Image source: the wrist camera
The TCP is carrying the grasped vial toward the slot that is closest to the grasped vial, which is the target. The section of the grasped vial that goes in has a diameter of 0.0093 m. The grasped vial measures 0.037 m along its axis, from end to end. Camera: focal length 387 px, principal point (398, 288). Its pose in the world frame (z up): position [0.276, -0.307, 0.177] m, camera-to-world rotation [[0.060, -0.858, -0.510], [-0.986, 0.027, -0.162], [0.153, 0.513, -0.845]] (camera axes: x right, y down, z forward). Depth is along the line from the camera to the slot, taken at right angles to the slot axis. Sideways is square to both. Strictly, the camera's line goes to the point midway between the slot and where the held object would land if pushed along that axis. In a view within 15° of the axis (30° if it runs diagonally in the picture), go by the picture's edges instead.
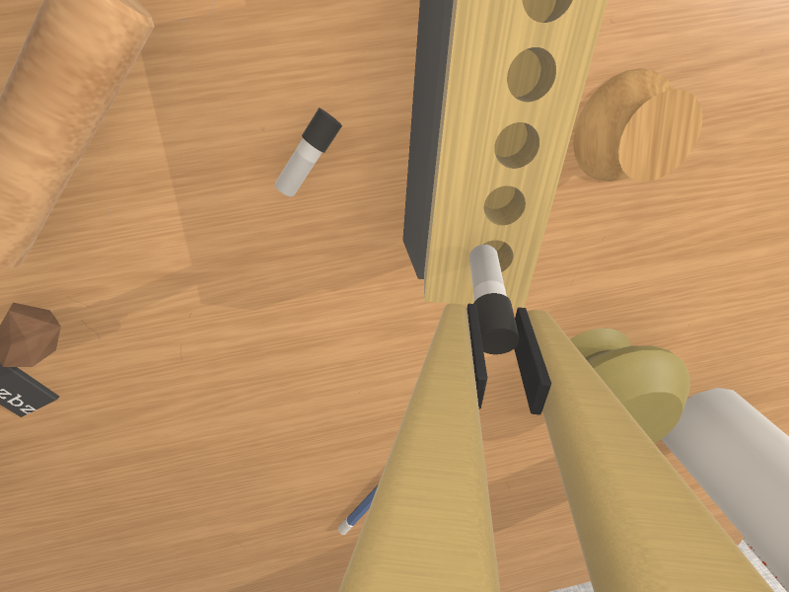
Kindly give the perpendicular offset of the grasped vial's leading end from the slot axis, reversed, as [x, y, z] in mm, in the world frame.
[-1.9, -4.3, 0.9]

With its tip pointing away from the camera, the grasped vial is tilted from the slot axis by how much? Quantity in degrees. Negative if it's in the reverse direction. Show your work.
If it were straight, the grasped vial would be seen about 27° from end-on
It's seen about 40° from end-on
Its back end leans 40 - 27 = 13° further from the camera, so its tip points nearer to the camera
Final answer: -13

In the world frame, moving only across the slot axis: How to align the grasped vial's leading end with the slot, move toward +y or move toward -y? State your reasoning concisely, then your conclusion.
Move to the right ≈ 3.1 mm, along [0.44, -0.88, 0.19]
Move further from the camera ≈ 3.6 mm, along [-0.90, -0.43, 0.09]
y: 3.1 × -0.88 + 3.6 × -0.43 = -4.3 mm
Final answer: -y

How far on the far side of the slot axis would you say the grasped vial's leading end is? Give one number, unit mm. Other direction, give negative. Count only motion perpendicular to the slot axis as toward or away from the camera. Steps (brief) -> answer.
Tip at (482, 254), slot at (493, 257)
Gap along the axis ≈ 2.2 mm
Pushed straight in, it lands at (482, 251)
Its miss has a component of 9.5 px nearer to the camera
Scale that way ≈ 2.61 px/mm
Offset = 9.5 / 2.61 = 3.6 mm
Final answer: -3.6

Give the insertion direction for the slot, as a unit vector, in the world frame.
[0.00, -0.21, -0.98]

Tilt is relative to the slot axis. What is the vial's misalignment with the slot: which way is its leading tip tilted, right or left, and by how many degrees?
Right, 5 degrees

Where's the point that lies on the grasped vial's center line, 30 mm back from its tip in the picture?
(494, 322)

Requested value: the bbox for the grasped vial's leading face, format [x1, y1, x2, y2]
[470, 244, 495, 263]

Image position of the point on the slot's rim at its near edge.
(488, 241)

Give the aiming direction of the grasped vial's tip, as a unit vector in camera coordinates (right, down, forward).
[0.05, -0.69, 0.72]

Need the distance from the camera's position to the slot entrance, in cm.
13.7 cm

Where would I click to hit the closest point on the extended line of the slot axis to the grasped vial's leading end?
(494, 260)

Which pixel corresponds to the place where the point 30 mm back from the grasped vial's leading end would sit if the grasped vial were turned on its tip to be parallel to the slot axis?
(497, 302)

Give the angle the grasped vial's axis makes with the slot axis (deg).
13 degrees
